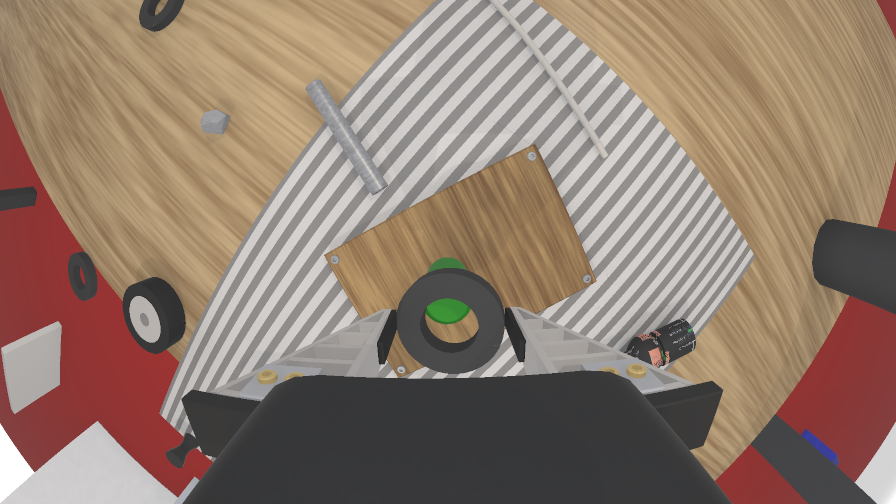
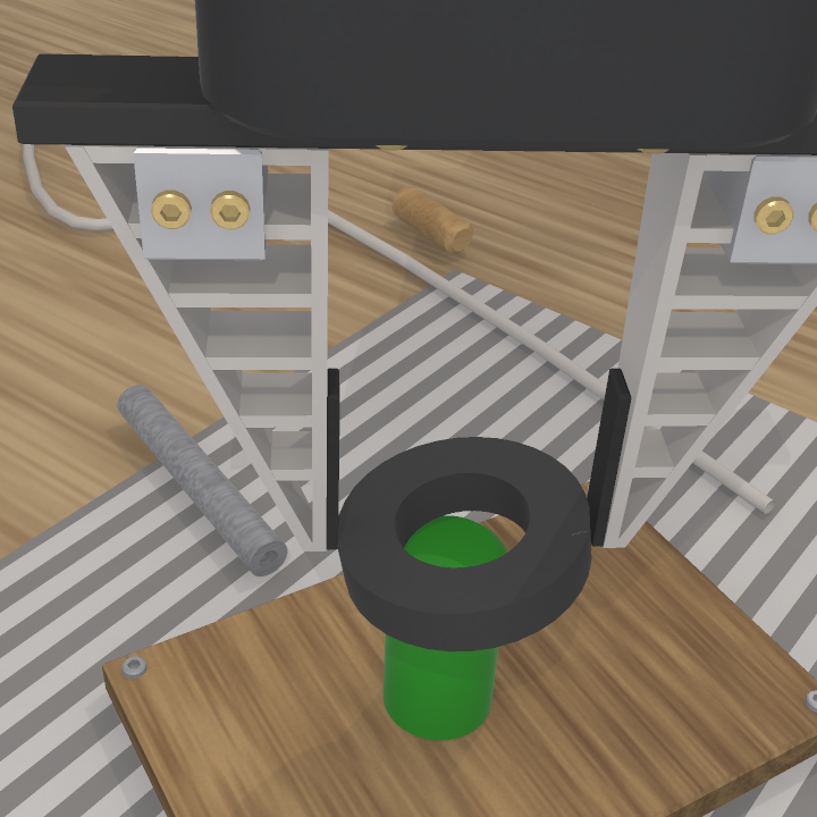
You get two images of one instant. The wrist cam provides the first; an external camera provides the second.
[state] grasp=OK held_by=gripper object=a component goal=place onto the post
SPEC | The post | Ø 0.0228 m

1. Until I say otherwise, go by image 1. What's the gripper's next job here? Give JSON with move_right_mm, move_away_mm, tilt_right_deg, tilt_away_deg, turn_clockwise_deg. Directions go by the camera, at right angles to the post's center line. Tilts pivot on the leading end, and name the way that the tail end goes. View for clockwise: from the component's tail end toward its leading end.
{"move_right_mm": -2.6, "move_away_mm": -6.0, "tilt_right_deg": 9, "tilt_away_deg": -1, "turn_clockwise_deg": 0}

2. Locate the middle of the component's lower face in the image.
(452,317)

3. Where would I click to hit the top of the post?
(446,302)

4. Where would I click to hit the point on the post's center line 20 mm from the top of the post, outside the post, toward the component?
(446,318)

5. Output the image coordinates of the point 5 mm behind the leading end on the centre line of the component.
(450,322)

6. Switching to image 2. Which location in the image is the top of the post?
(449,548)

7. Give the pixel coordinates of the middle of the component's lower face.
(466,556)

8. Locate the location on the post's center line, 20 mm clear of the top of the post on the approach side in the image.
(455,466)

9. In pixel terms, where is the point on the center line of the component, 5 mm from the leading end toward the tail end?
(464,536)

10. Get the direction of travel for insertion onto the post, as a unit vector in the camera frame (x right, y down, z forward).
[-0.04, 0.80, 0.60]

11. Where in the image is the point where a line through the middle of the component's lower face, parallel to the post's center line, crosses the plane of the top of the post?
(465,571)

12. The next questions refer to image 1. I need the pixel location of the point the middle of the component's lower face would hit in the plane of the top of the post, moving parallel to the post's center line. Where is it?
(452,314)

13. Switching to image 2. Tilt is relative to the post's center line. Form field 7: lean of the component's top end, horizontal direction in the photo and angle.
Left, 9.2°

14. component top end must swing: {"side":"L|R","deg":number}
{"side":"R","deg":9.2}
